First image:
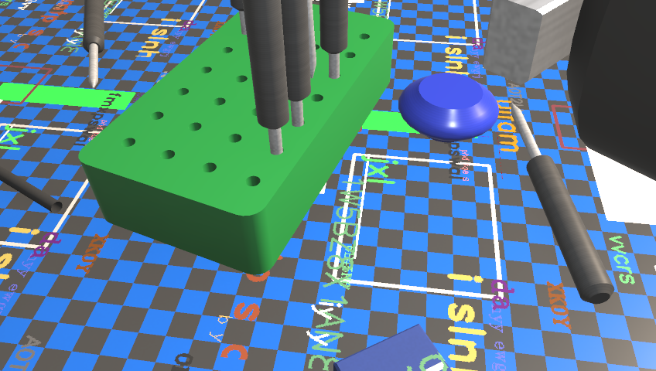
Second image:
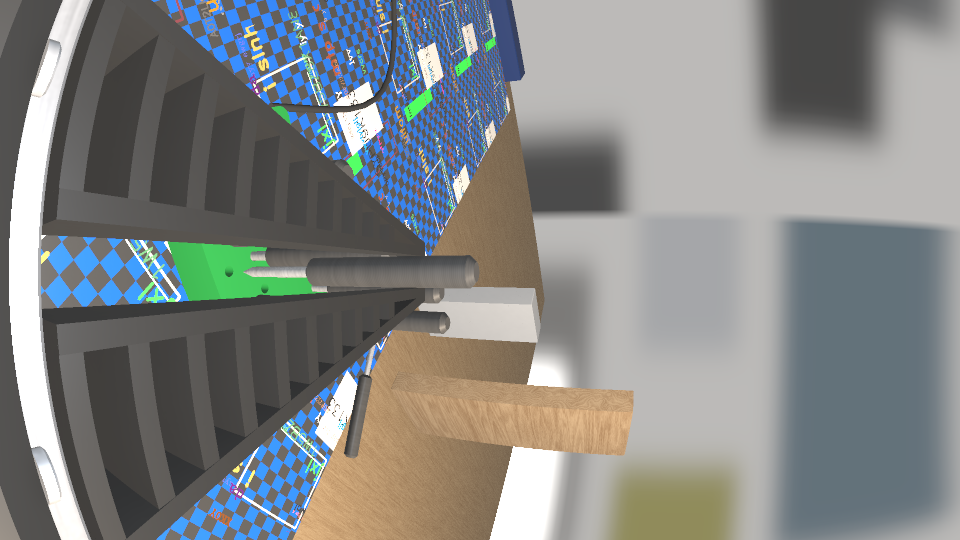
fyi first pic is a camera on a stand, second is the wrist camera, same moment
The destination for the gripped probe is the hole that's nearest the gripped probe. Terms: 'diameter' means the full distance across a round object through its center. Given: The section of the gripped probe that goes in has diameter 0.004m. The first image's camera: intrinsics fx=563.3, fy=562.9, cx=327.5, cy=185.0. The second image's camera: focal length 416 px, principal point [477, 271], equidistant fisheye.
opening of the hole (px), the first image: [316, 97]
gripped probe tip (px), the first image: [312, 77]
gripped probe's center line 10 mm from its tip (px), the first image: [309, 52]
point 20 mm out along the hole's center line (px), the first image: [315, 48]
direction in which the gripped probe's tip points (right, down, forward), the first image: [0.05, 0.73, 0.68]
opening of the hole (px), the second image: [229, 271]
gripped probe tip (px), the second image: [244, 271]
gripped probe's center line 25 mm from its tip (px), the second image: [287, 271]
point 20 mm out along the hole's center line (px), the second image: [259, 271]
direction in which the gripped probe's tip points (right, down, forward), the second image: [-0.96, 0.00, 0.27]
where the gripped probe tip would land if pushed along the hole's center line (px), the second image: [233, 271]
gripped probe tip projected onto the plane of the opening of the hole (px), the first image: [312, 94]

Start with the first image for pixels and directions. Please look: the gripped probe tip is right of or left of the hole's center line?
left

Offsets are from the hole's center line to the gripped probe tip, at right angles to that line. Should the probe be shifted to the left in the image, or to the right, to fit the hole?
It should be shifted to the right.

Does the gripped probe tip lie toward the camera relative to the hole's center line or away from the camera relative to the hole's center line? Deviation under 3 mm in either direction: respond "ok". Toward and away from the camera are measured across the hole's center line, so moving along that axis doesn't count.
ok

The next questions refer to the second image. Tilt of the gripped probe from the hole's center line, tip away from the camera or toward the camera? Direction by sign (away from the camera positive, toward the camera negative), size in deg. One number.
-3

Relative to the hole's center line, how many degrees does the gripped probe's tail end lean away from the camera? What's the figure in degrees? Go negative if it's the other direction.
3

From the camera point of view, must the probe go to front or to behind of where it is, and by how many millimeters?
To front, 2.6 mm

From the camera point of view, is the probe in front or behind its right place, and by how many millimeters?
Behind, 2.6 mm
